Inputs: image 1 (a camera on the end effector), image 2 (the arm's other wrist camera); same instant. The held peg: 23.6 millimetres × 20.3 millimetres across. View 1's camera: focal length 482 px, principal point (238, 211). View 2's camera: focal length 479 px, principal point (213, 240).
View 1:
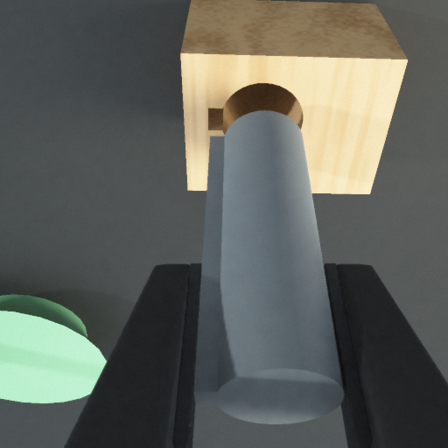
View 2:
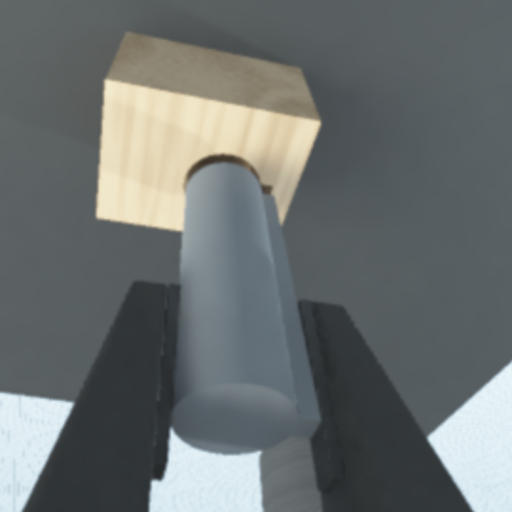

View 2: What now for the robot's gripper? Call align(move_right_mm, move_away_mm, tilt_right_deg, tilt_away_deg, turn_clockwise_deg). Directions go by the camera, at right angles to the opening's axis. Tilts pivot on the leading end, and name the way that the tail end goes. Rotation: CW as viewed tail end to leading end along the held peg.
align(-0.3, 2.2, 0, 2, 2)
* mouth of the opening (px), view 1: (261, 120)
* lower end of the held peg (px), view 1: (263, 144)
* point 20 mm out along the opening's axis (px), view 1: (265, 167)
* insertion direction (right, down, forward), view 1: [0.00, -0.68, 0.73]
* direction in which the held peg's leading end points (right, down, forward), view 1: [0.00, -0.71, 0.71]
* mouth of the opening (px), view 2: (221, 187)
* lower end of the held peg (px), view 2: (223, 196)
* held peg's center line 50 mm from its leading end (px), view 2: (230, 342)
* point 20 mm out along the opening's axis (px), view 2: (223, 232)
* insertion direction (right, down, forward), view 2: [0.00, -0.65, 0.76]
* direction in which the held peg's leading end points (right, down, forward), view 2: [-0.01, -0.61, 0.79]
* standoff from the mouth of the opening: 8 mm
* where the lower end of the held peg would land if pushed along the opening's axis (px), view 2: (222, 180)
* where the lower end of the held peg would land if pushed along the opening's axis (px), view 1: (262, 127)
